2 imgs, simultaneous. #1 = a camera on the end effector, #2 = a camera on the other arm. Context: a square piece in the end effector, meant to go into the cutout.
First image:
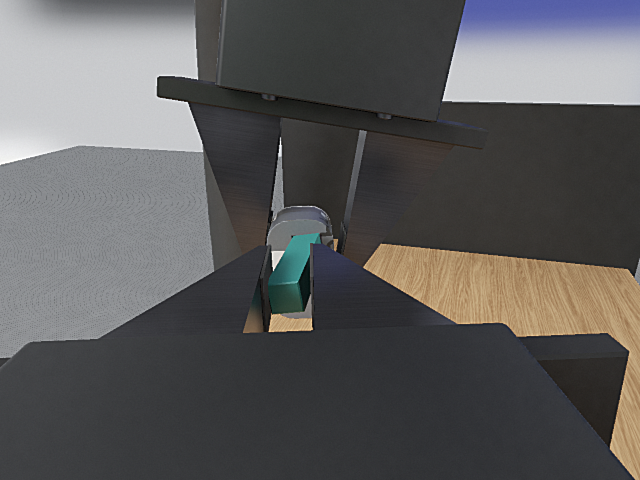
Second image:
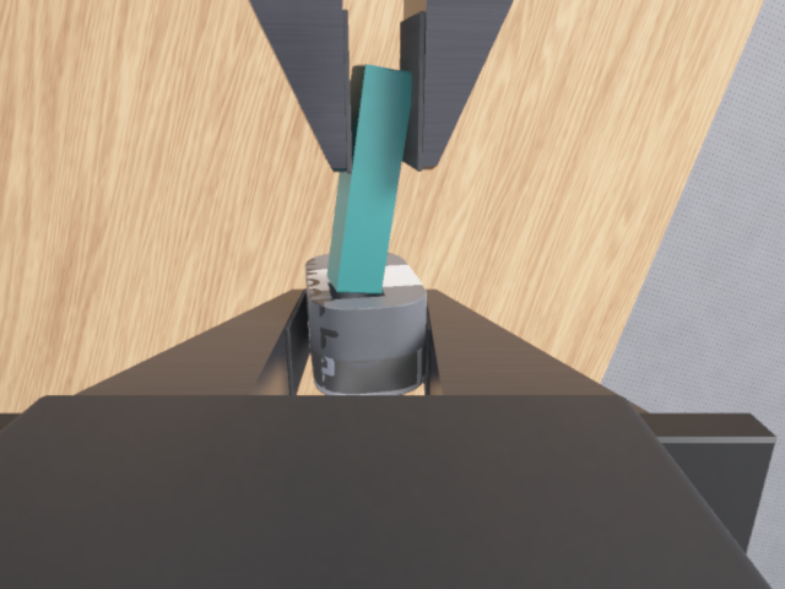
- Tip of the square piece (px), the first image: (308, 246)
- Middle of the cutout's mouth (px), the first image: (307, 249)
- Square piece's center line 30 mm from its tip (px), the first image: (290, 286)
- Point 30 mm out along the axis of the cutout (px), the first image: (306, 288)
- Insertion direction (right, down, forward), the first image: [-0.03, -0.31, 0.95]
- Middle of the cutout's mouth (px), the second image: (355, 288)
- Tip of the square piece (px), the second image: (353, 286)
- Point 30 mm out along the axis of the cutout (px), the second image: (351, 119)
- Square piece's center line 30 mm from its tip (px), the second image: (376, 115)
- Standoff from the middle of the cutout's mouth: 1.0 mm
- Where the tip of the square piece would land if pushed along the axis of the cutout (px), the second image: (353, 291)
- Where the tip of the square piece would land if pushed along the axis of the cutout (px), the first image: (308, 245)
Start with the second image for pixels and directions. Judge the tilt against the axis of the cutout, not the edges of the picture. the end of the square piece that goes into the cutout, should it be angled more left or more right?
right
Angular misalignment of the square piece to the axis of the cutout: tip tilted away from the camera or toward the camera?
Toward
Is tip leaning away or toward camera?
toward
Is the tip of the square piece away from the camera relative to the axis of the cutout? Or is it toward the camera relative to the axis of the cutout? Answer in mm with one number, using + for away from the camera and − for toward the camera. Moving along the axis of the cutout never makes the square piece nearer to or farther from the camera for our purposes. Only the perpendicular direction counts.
-1.5
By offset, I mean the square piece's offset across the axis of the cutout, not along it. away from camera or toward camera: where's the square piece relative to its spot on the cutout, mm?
toward camera, 1.5 mm
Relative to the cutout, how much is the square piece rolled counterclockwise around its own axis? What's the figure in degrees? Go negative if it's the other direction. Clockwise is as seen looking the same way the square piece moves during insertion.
8
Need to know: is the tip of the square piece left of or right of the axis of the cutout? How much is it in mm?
Left, 0.4 mm
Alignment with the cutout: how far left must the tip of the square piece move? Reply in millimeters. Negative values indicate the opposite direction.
-0.4
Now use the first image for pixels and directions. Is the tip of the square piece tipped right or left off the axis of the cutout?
Right
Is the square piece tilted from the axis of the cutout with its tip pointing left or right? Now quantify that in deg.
Right, 9°
